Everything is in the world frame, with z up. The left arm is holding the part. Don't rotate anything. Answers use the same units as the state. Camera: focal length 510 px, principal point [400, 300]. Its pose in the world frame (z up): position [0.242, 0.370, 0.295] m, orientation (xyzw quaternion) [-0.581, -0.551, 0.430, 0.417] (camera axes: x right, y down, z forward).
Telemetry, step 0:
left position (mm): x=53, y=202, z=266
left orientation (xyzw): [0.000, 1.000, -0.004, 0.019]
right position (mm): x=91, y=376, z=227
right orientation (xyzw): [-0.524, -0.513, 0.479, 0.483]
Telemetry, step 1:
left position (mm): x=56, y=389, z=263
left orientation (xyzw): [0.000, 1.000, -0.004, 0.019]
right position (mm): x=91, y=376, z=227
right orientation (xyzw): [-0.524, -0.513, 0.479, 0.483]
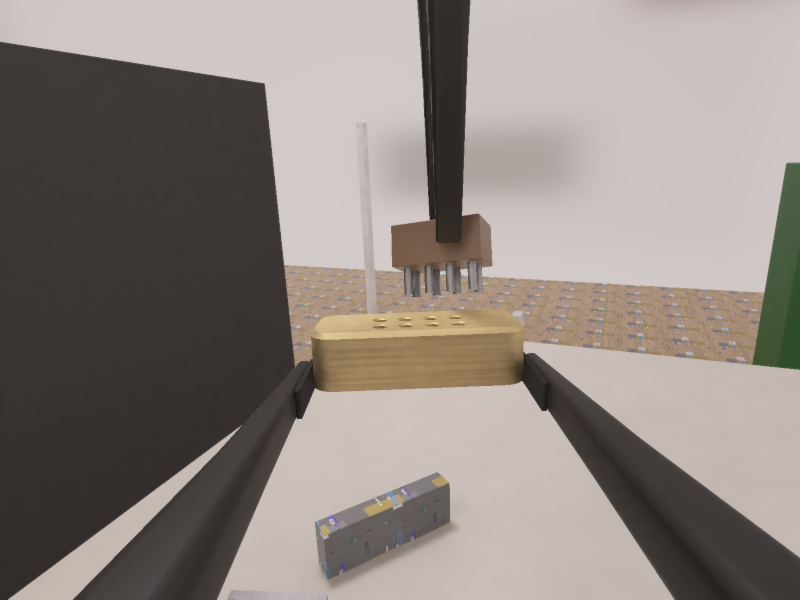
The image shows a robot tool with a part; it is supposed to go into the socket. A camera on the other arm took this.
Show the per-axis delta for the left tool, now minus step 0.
x=3, y=187, z=-3
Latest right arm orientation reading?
[-0.524, -0.513, 0.479, 0.483]
